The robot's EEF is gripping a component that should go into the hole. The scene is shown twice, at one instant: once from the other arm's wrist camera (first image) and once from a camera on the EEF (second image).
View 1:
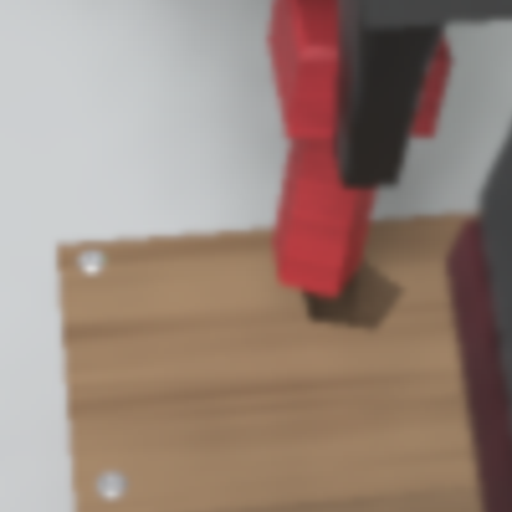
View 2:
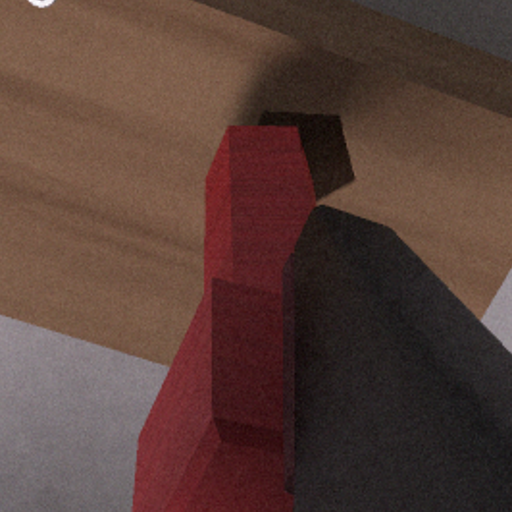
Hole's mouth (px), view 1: (349, 293)
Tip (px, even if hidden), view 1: (313, 266)
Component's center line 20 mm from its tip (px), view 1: (332, 172)
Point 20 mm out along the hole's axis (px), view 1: (355, 195)
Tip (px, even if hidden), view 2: (259, 161)
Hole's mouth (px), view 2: (297, 160)
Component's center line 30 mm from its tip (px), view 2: (275, 335)
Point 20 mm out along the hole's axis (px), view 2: (301, 244)
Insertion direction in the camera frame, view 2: [0.01, -0.38, 0.92]
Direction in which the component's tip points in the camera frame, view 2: [-0.06, -0.47, 0.88]
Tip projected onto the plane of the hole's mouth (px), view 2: (260, 141)
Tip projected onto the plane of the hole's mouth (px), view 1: (312, 292)
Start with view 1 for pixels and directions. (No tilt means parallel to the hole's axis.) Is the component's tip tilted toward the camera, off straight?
No.
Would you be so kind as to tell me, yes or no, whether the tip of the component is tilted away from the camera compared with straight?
Yes
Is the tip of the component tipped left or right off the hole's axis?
Left
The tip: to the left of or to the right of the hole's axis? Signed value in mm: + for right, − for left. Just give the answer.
-5.8
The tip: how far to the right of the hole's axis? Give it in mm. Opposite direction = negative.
-5.8
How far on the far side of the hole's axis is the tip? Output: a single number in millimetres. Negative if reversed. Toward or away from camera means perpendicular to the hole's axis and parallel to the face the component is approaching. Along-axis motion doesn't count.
-0.3
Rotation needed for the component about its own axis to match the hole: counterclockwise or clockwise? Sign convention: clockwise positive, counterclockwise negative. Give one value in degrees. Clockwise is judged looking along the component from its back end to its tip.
0
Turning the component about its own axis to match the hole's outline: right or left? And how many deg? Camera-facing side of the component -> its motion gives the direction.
0°
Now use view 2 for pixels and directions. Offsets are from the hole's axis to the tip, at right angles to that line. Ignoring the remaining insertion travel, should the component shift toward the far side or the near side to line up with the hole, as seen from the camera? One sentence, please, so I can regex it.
It should shift toward the far side.
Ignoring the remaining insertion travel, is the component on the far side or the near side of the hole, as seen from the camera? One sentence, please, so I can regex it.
It is on the near side.
